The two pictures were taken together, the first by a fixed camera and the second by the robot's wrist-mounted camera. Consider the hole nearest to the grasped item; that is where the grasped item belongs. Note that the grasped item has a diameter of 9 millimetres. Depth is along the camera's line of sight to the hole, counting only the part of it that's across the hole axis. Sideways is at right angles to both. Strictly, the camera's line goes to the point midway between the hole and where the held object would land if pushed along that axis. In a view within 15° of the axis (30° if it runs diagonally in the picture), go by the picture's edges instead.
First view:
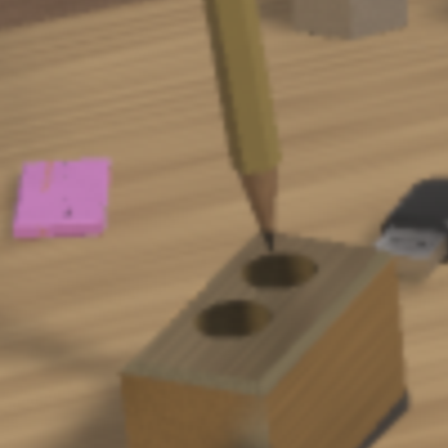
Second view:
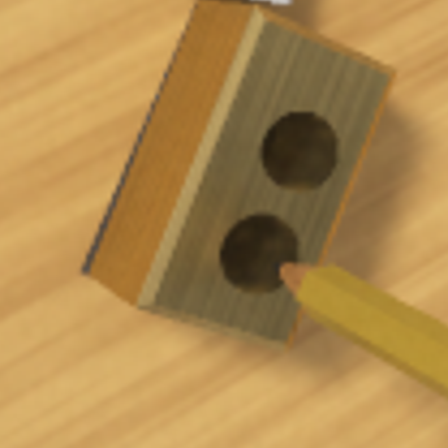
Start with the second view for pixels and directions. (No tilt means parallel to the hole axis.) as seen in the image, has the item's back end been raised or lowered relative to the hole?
it's been lowered.

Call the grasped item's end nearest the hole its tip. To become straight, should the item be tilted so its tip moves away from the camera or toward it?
It should be tilted so its tip moves away from the camera.

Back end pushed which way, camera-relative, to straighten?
Toward the camera.

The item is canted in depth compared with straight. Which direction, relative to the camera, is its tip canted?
Toward the camera

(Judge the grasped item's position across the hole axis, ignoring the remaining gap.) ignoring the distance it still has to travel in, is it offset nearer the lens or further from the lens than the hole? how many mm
further from the lens, 2 mm

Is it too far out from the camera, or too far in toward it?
Too far out from the camera, 2 mm.
